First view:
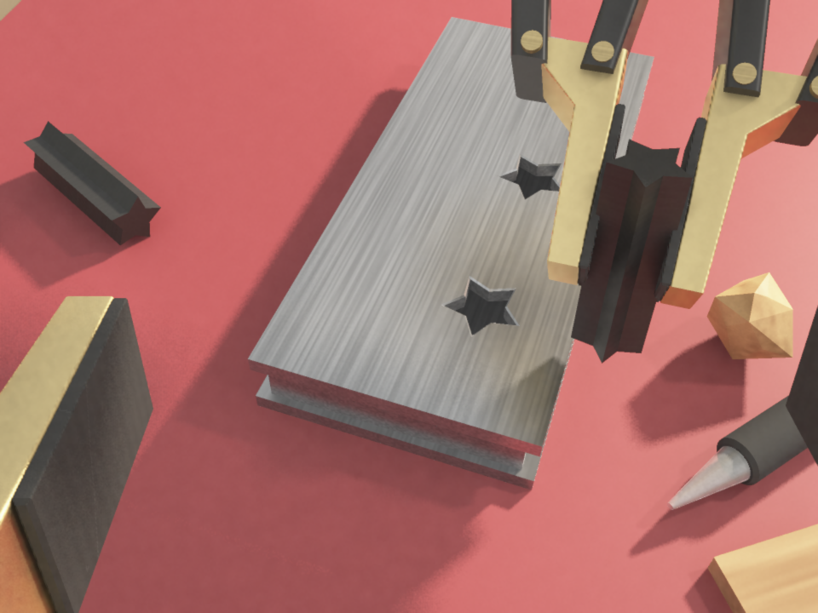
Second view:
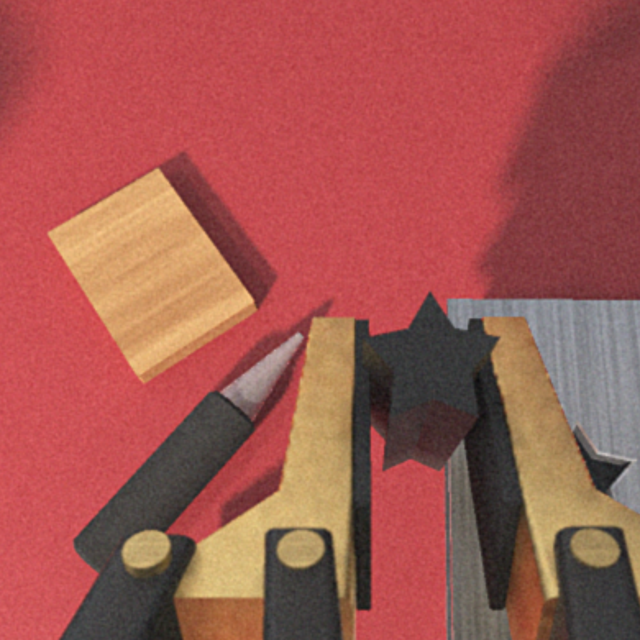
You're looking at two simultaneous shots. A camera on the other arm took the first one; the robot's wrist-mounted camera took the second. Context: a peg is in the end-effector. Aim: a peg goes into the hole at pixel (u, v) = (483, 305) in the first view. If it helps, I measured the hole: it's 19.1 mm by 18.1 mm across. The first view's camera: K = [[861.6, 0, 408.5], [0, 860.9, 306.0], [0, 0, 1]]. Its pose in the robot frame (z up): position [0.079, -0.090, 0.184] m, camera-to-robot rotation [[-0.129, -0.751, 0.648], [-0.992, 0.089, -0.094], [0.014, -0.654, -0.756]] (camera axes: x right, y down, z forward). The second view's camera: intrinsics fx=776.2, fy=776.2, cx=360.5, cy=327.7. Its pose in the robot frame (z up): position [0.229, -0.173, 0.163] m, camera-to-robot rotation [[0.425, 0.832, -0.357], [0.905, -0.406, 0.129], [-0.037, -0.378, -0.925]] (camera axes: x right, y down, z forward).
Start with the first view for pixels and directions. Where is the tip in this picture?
[607, 337]

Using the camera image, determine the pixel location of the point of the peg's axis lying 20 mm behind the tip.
[622, 274]

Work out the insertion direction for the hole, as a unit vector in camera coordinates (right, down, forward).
[-0.01, 0.65, 0.76]

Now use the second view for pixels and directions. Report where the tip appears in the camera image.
[410, 432]

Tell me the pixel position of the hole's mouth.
[581, 477]

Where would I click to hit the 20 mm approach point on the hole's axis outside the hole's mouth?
[609, 451]

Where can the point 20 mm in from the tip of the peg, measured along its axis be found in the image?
[416, 409]

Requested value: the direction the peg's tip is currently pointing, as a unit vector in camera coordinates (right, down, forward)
[0.01, 0.30, 0.95]

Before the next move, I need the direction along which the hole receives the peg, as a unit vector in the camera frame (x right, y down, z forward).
[0.04, 0.38, 0.92]

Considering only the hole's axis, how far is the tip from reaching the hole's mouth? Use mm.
7.3 mm

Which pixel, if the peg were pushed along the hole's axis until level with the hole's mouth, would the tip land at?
[409, 442]

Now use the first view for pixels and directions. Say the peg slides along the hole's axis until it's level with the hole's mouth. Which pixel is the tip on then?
[601, 356]

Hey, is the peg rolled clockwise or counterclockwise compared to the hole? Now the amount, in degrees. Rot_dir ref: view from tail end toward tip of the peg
counterclockwise, 1.6°

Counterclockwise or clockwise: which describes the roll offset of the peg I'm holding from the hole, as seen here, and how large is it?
Counterclockwise, 1.6°.

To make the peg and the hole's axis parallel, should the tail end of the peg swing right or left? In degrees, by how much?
right, 1.4°

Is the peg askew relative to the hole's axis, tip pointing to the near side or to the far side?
near side

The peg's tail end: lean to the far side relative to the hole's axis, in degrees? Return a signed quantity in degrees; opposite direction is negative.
4.7

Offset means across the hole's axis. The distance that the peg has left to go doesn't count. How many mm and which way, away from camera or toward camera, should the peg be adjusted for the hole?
8.5 mm away from the camera.

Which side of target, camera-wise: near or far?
Near.

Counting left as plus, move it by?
30.8 mm

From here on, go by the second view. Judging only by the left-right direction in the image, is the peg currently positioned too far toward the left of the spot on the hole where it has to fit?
Yes

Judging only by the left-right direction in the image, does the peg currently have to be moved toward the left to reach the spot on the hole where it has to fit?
No
